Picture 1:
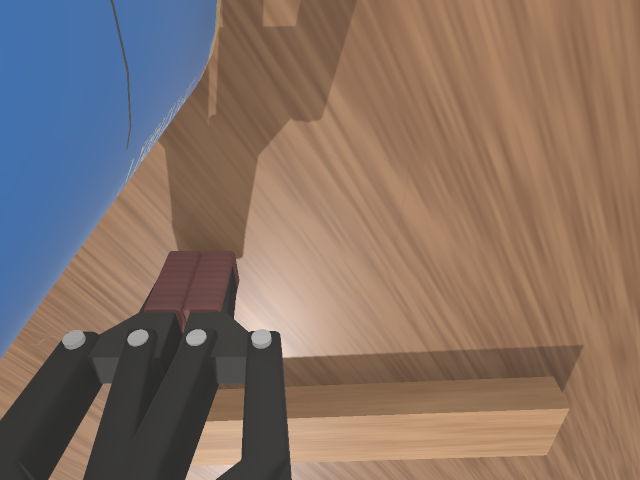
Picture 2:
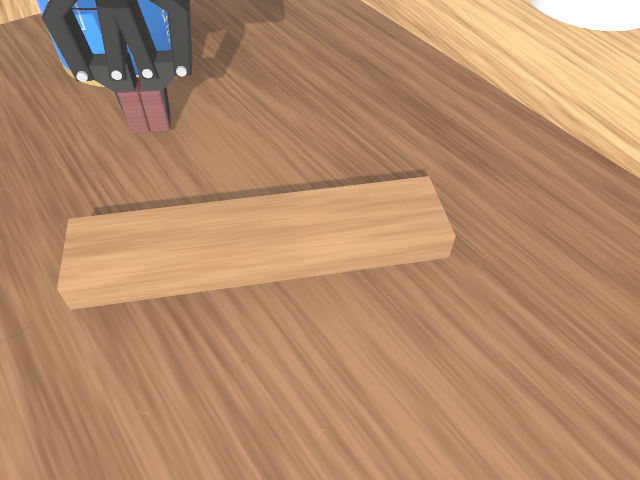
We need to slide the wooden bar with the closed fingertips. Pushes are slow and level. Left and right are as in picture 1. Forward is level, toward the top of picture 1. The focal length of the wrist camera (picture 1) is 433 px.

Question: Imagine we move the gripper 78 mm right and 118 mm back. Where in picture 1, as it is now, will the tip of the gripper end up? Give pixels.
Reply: (411, 457)

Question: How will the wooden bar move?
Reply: It slides along with almost no turn.

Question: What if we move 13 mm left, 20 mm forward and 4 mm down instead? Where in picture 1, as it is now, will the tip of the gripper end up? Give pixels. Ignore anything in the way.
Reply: (151, 205)
